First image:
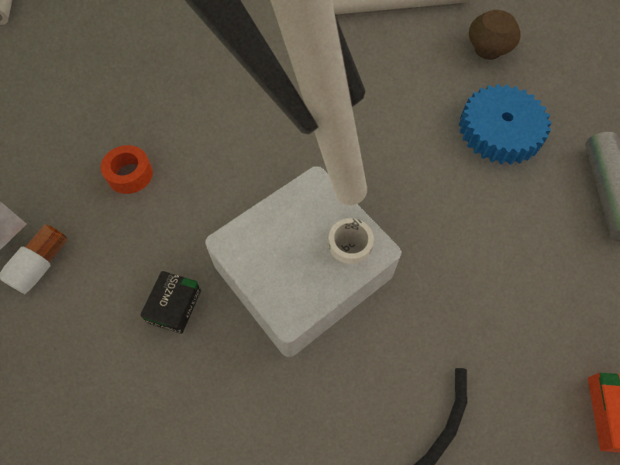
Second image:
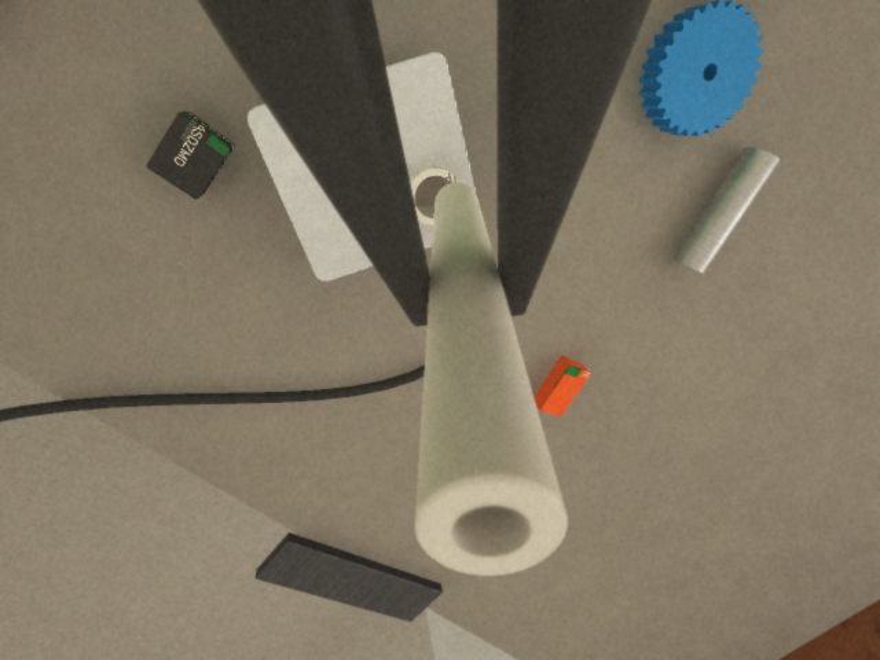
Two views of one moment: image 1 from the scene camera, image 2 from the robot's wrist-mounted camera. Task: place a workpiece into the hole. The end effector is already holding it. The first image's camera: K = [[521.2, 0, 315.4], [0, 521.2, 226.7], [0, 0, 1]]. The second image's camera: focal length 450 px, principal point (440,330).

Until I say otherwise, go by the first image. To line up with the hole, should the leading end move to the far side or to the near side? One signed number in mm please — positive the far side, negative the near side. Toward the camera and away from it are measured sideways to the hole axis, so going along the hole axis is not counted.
-3.4
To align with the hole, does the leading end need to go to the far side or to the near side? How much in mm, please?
Near side, 3.4 mm
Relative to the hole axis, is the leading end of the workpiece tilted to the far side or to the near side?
Far side
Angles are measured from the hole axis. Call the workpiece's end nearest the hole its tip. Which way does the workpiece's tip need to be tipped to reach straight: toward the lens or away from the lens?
Toward the lens, by 9°.
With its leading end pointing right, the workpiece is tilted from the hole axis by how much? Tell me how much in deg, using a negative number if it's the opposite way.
9
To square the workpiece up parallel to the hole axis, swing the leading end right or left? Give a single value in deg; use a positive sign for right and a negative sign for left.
-9
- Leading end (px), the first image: (350,190)
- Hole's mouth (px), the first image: (351,238)
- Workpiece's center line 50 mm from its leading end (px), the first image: (333,124)
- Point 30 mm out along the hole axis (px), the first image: (356,205)
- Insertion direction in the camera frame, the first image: [-0.02, 0.46, 0.89]
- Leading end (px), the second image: (456,204)
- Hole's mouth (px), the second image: (435,197)
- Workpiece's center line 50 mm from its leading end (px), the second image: (463,267)
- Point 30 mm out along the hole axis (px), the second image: (454,216)
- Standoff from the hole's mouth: 35.2 mm
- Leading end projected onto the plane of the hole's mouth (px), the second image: (433,184)
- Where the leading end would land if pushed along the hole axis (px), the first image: (345,230)
